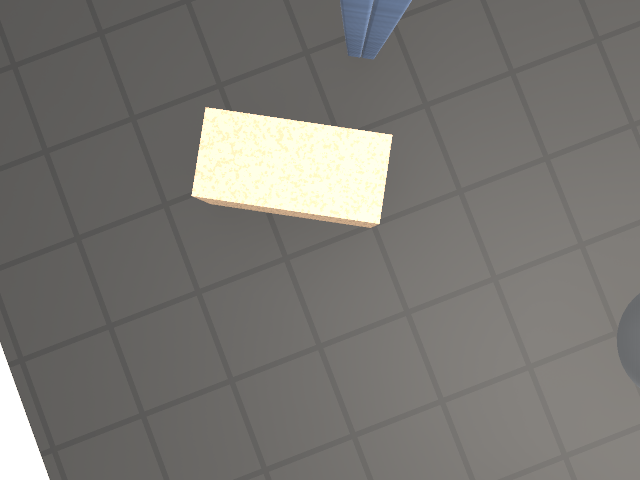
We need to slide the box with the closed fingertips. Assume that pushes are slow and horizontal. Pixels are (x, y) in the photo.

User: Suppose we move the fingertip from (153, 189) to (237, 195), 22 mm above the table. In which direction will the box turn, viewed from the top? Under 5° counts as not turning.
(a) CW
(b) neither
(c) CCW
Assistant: c
